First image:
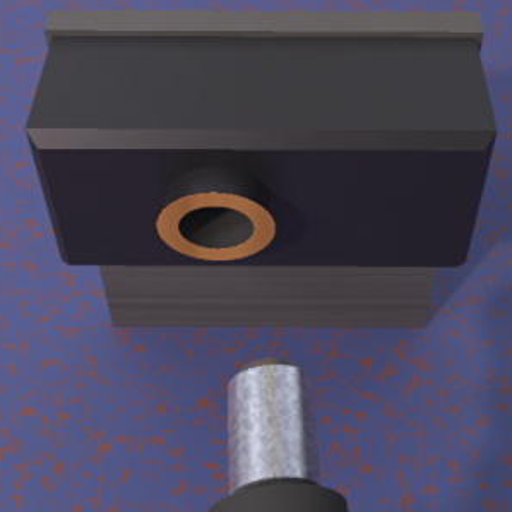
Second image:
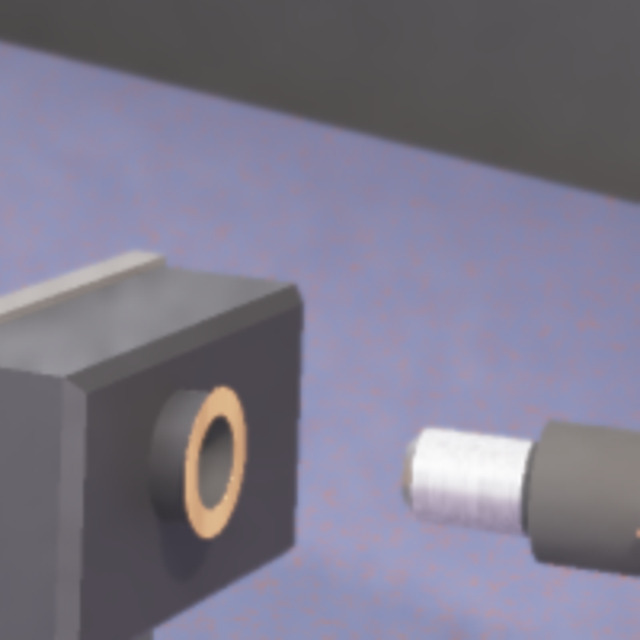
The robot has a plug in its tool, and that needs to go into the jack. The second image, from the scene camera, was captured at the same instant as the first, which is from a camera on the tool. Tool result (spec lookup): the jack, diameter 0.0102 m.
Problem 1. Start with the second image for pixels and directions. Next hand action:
Tilt the plug's tail end 4° nearer to the camera, pivoting on its tip. Shift the plug 2 mm toward the bottom of the picture and 7 mm nearer to the camera. Then push it straight in.

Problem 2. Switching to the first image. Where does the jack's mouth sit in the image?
[216, 227]

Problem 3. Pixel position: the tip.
[269, 372]

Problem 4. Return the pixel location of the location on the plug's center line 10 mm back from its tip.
[274, 468]

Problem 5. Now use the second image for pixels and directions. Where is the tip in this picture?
[410, 473]

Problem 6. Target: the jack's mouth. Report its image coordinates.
[215, 462]

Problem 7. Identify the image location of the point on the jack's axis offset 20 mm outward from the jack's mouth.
[397, 492]

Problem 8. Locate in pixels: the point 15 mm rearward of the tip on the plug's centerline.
[555, 492]

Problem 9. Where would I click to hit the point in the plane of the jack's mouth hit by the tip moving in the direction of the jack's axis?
[243, 446]

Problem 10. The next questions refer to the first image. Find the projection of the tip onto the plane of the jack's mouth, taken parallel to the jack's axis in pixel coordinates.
[271, 226]

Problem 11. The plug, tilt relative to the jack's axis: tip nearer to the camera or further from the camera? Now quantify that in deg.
further, 1°
